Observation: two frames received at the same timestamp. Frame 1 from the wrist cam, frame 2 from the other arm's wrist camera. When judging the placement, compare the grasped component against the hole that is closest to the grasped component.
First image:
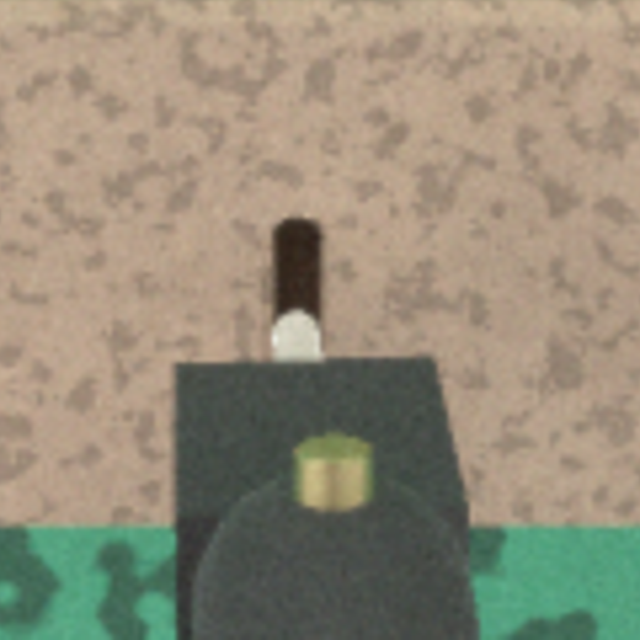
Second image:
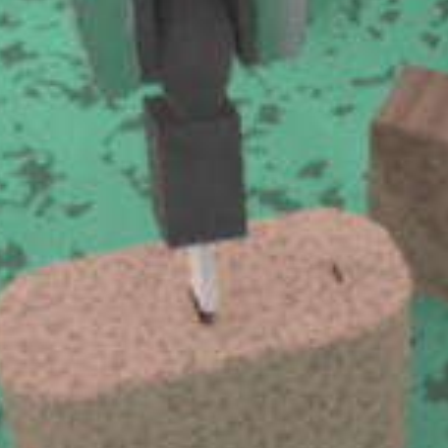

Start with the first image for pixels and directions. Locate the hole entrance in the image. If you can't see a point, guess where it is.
(296, 306)
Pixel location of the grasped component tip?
(296, 402)
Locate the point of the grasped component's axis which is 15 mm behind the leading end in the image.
(311, 542)
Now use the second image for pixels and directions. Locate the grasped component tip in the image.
(204, 297)
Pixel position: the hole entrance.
(201, 302)
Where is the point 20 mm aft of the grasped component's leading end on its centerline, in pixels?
(193, 150)
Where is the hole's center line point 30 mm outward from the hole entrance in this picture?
(182, 114)
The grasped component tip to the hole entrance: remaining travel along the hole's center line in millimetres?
3 mm
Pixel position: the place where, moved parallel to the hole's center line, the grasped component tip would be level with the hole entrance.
(206, 315)
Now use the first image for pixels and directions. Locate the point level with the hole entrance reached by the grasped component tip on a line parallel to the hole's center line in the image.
(298, 359)
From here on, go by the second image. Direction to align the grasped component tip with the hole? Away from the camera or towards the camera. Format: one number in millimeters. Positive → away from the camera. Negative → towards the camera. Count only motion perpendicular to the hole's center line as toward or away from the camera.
+2
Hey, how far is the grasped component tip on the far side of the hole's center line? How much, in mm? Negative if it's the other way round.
-2
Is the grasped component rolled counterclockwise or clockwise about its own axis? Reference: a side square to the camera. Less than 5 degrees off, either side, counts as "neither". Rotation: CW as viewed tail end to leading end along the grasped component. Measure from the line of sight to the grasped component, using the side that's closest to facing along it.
Counterclockwise
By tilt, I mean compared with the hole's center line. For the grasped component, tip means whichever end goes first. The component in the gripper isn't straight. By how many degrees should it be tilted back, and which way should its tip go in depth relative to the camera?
16°, tip away from the camera
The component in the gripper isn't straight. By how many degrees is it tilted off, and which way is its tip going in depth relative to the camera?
16°, tip toward the camera
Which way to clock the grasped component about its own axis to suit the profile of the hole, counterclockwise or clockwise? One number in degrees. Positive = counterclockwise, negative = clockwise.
0
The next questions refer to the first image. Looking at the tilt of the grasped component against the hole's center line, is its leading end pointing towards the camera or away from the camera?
Away
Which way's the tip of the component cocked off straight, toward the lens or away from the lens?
Away
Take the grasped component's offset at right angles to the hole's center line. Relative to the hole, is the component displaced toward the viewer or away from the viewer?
Away from the viewer
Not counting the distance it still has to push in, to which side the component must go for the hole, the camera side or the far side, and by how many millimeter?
To the camera side, 3 mm.
